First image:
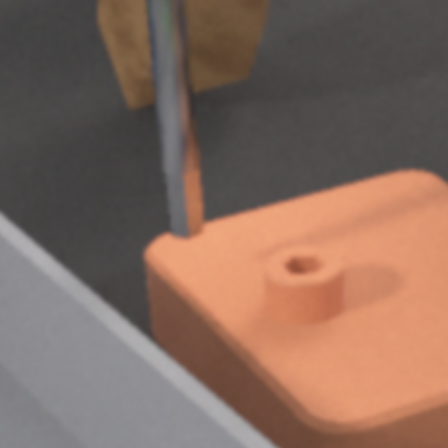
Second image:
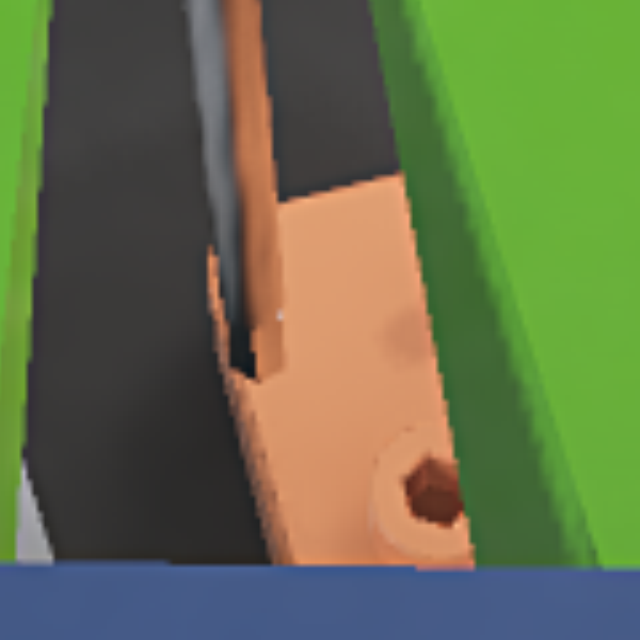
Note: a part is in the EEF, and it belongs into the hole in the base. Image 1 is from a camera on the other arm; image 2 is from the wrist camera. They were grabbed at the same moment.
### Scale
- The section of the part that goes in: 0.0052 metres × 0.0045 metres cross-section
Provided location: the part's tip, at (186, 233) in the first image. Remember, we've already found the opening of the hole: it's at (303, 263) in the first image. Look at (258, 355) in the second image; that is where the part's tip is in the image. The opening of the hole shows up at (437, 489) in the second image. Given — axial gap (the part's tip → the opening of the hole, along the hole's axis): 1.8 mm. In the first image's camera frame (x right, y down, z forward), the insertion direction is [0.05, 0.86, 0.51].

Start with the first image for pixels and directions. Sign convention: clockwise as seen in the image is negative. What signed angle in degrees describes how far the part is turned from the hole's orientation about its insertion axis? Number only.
-15
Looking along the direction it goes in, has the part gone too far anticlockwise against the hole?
No
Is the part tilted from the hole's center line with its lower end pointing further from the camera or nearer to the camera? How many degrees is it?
1° nearer
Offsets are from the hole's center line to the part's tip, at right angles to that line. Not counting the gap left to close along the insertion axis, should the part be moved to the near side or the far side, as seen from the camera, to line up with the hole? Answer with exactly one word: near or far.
near
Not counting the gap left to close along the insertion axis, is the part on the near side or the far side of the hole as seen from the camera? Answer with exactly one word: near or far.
far
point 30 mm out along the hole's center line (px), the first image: (294, 55)
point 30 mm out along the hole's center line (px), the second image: (439, 326)
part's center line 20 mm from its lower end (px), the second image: (246, 238)
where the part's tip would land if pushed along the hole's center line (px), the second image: (259, 364)
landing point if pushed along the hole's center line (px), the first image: (187, 244)
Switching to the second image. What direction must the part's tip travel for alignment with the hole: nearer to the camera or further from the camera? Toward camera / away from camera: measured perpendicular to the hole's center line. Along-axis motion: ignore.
nearer
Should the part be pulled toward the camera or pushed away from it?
pulled
